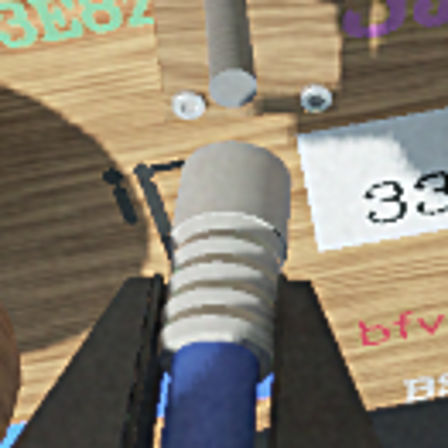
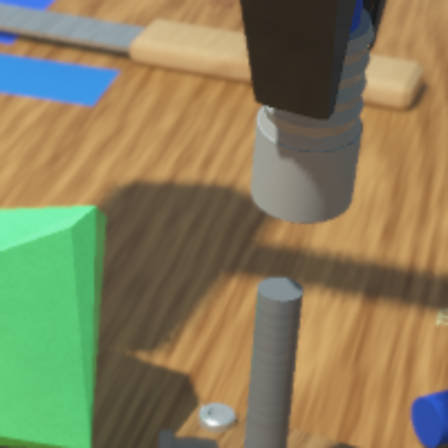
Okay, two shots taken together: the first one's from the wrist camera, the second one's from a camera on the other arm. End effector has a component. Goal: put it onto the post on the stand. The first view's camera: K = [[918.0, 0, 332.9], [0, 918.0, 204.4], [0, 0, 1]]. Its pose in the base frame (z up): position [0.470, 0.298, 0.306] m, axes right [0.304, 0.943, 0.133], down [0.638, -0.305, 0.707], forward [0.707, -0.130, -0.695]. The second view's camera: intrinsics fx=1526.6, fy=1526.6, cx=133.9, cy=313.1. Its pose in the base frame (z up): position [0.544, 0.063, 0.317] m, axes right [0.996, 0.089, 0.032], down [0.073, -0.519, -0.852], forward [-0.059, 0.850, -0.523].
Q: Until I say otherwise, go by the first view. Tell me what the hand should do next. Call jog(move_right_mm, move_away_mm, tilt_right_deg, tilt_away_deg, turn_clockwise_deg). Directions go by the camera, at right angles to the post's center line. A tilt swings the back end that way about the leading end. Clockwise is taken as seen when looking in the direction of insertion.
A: jog(0.7, -2.0, 8, -3, 0)
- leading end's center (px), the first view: [236, 178]
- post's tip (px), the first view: [233, 89]
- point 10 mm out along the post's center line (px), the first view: [237, 132]
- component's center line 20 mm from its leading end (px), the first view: [223, 295]
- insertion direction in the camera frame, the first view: [-0.13, -0.71, 0.70]
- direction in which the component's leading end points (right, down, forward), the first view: [0.01, -0.75, 0.66]
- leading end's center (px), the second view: [301, 194]
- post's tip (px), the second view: [280, 288]
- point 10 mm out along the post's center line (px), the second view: [285, 233]
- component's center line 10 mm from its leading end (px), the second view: [307, 138]
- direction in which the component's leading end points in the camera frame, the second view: [-0.03, 0.76, 0.65]
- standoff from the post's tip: 17.5 mm
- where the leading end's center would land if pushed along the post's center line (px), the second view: [291, 293]
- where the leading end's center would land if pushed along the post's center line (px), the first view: [230, 100]

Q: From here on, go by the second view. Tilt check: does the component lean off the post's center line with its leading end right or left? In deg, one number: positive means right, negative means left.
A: -1
